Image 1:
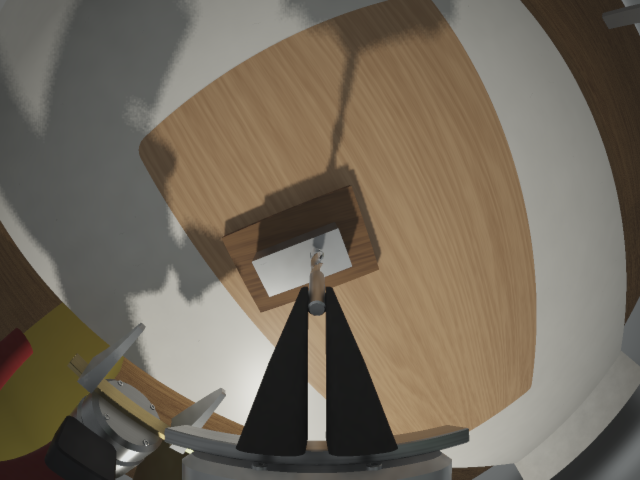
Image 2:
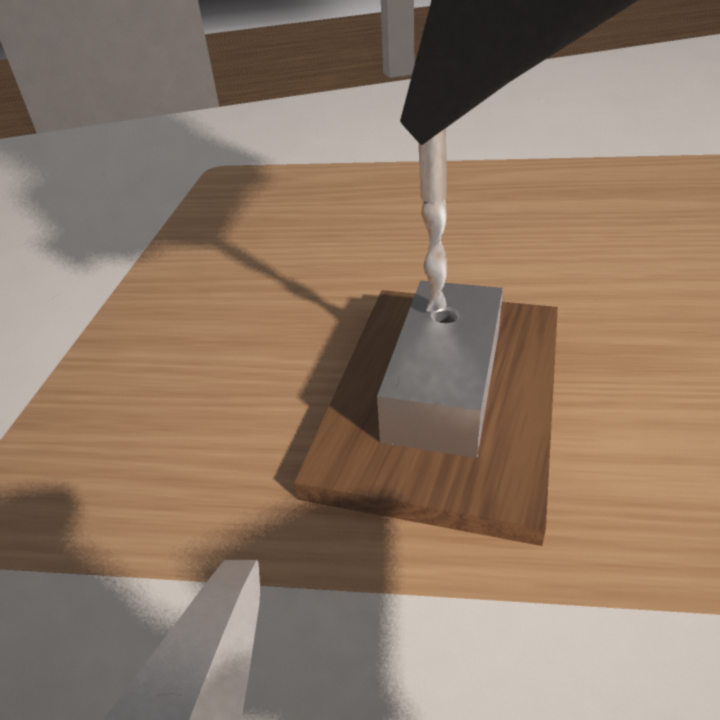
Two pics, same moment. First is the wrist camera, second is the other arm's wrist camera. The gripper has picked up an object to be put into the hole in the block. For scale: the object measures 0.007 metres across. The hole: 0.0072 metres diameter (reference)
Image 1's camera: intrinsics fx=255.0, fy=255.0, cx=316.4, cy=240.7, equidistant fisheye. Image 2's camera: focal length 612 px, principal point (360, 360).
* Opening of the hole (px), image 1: (316, 255)
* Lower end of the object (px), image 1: (316, 251)
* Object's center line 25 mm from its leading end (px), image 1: (316, 267)
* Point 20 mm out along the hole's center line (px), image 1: (319, 267)
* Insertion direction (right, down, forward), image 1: [-0.06, -0.29, 0.95]
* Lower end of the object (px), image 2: (436, 307)
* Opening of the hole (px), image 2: (445, 314)
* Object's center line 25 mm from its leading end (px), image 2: (434, 236)
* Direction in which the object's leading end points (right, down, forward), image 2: [0.10, 0.74, 0.66]
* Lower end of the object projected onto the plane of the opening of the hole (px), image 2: (436, 312)
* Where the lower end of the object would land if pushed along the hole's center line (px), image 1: (316, 250)
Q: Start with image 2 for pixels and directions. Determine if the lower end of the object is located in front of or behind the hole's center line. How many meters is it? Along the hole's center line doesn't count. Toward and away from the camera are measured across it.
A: 0.001 m behind
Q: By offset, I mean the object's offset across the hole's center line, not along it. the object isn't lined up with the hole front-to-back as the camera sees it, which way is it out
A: back, away from the camera
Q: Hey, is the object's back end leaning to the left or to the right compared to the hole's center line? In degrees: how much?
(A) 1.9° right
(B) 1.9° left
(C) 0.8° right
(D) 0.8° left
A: B
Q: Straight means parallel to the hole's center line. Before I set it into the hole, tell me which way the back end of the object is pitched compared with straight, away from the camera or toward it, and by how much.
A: Toward the camera by 2.7°
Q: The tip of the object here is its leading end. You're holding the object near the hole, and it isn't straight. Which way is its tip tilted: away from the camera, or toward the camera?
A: away
